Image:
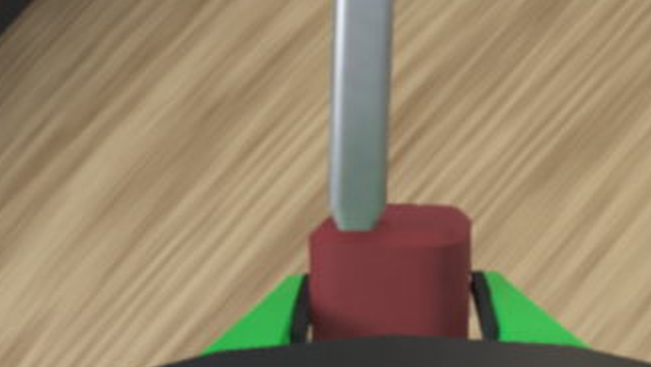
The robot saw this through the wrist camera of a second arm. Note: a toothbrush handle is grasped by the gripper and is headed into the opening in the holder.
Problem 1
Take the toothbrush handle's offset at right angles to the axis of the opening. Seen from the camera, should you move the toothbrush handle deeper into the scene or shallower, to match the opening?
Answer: Deeper

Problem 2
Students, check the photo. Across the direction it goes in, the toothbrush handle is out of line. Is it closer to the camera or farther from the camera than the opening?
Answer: Closer

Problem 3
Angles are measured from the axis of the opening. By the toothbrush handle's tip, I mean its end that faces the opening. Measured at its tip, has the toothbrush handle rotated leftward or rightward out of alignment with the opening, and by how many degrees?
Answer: Leftward, 2.4°

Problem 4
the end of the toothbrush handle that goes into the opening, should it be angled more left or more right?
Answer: right

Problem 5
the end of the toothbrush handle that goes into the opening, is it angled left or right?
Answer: left

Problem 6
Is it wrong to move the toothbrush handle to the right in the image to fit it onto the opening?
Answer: No
